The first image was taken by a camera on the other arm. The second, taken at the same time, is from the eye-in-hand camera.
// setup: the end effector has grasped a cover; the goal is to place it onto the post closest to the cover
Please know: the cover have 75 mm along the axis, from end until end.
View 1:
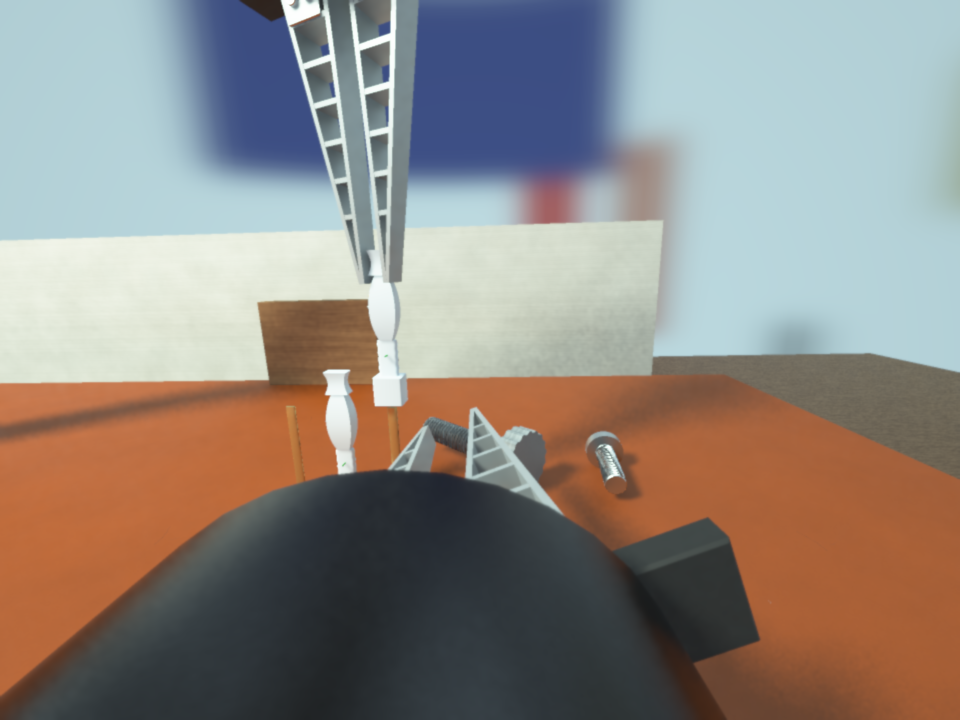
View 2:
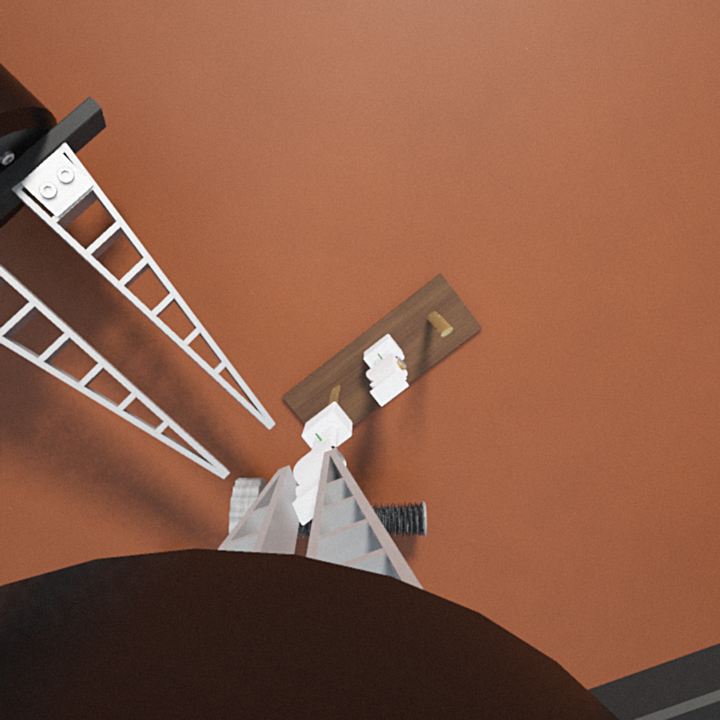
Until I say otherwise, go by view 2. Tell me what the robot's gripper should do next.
It's lined up and straight, so slide it straight on.
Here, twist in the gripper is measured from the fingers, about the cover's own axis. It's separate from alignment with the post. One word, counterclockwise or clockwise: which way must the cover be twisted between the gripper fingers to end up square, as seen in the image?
clockwise
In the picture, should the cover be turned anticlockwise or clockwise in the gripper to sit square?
clockwise
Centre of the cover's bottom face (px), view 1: x=391, y=403
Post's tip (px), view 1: x=392, y=407
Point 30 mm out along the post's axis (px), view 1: x=387, y=349
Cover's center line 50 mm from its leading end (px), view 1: x=384, y=304
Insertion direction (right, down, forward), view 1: [0.02, 0.98, 0.22]
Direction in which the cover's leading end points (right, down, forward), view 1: [0.02, 0.98, 0.22]
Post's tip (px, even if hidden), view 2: x=329, y=421
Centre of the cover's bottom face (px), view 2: x=329, y=423
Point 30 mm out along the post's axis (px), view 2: x=324, y=446
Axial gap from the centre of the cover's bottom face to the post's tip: 2.3 mm
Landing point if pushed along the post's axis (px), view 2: x=329, y=422
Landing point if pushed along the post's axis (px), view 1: x=392, y=407
